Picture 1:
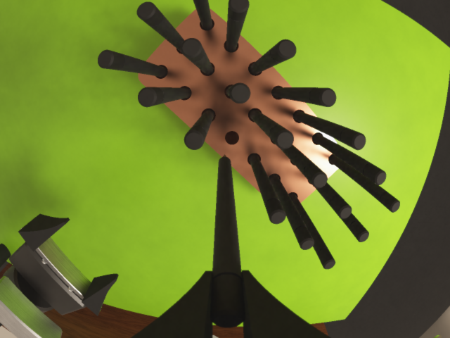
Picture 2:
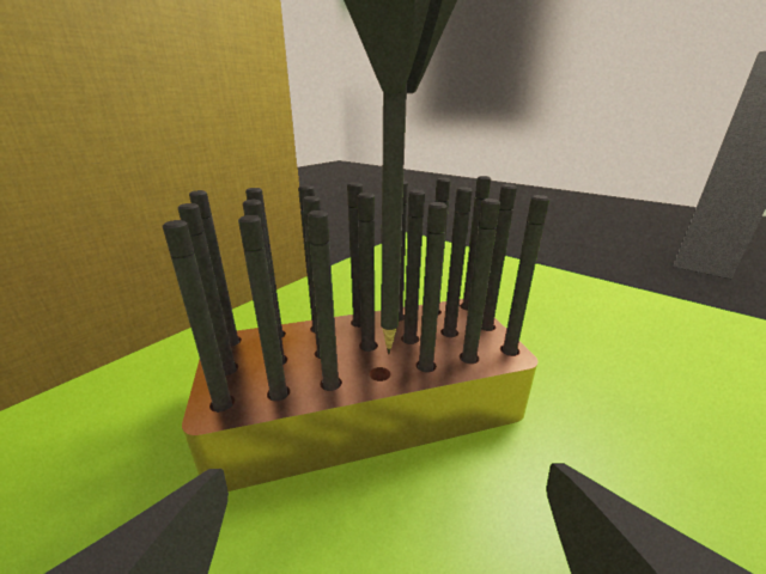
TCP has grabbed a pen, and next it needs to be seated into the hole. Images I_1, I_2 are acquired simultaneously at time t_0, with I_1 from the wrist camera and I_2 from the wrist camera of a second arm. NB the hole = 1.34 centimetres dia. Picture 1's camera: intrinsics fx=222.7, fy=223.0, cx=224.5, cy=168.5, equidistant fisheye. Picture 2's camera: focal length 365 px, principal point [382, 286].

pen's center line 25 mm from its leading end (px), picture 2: [389, 316]
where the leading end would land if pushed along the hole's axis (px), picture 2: [388, 386]
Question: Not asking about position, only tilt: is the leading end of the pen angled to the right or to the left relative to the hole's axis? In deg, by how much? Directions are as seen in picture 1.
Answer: 0°
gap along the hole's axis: 24.0 mm
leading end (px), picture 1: [224, 155]
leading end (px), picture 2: [388, 354]
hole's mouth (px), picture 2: [380, 374]
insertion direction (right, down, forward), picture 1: [-0.01, -0.34, 0.94]
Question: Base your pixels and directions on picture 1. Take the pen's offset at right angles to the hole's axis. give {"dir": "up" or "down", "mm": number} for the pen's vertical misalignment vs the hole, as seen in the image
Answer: {"dir": "down", "mm": 9.8}
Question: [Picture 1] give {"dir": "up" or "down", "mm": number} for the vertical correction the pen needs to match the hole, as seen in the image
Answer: {"dir": "up", "mm": 9.8}
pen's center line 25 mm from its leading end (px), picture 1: [224, 165]
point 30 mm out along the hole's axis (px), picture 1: [233, 145]
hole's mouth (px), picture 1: [232, 137]
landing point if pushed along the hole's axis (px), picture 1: [224, 147]
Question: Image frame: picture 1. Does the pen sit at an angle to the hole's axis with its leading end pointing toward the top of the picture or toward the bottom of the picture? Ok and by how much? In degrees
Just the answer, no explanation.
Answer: 0°
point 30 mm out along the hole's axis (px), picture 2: [380, 334]
